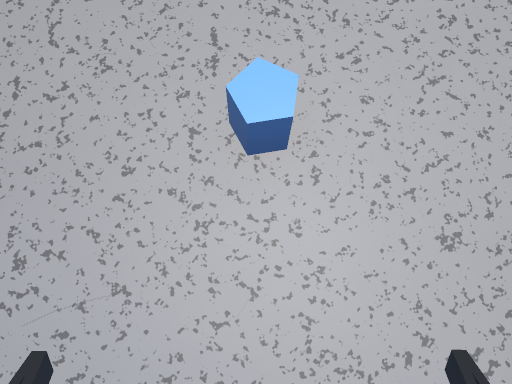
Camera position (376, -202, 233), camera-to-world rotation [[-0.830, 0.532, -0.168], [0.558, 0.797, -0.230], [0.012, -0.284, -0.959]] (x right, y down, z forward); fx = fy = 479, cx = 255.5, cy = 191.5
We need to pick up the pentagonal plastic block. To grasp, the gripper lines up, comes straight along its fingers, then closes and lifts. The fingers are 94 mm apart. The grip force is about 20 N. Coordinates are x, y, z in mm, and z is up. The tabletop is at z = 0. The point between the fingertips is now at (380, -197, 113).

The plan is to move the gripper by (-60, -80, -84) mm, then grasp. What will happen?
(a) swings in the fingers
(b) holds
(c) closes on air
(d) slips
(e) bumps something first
b

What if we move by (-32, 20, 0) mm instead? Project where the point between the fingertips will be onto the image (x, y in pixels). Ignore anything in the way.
(408, 357)

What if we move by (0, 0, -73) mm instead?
(250, 350)

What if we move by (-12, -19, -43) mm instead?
(249, 283)
